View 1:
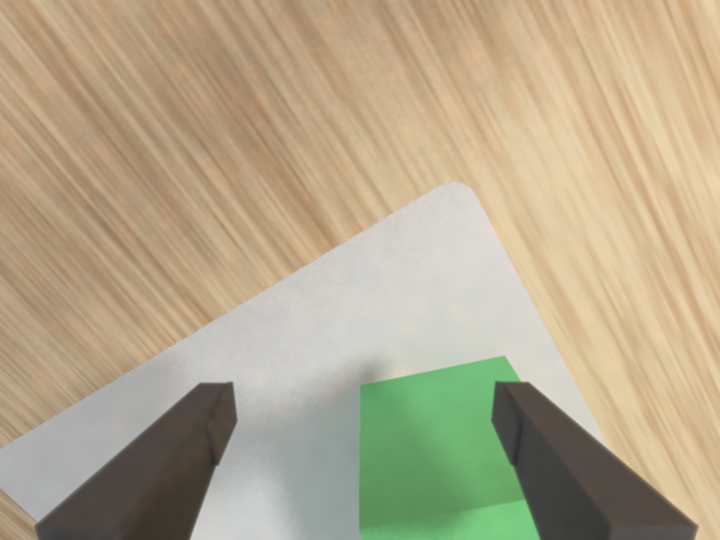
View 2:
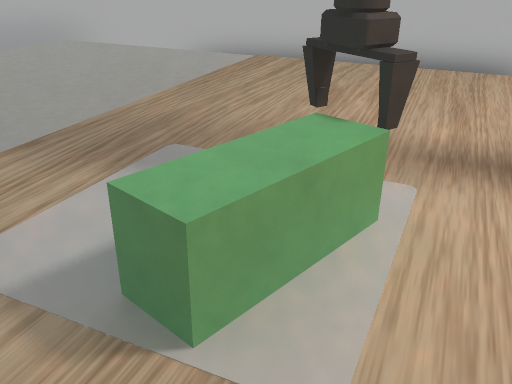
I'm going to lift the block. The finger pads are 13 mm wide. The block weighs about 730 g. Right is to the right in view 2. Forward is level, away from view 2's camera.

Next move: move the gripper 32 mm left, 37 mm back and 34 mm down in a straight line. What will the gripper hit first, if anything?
The block
